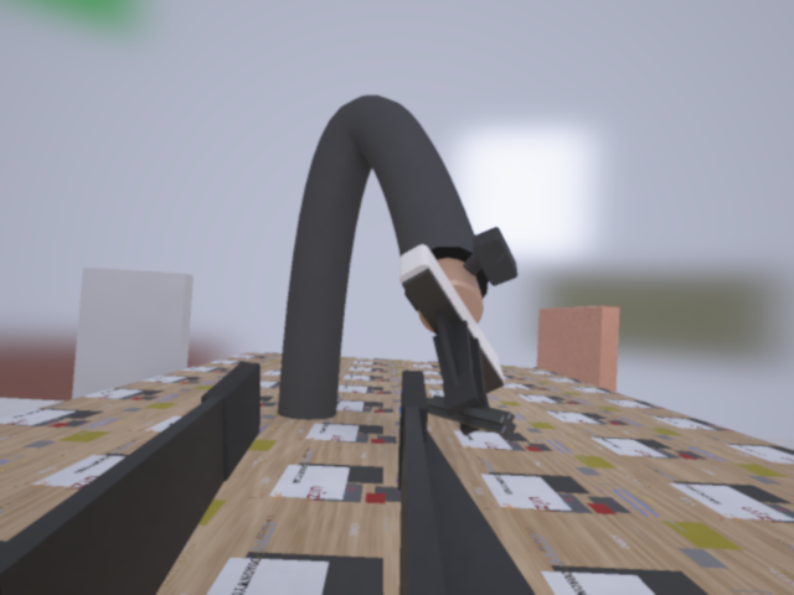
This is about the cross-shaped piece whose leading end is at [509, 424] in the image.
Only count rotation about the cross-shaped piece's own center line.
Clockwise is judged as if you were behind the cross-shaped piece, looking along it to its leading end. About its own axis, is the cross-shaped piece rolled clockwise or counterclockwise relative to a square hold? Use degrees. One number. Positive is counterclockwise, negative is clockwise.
-15

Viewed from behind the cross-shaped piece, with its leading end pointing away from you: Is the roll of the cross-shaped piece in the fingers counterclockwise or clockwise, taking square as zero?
clockwise

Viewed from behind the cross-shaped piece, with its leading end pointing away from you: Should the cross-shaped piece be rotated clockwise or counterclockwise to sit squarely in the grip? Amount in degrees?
counterclockwise, 15°

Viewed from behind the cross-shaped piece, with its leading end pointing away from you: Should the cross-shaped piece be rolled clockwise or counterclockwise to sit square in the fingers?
counterclockwise
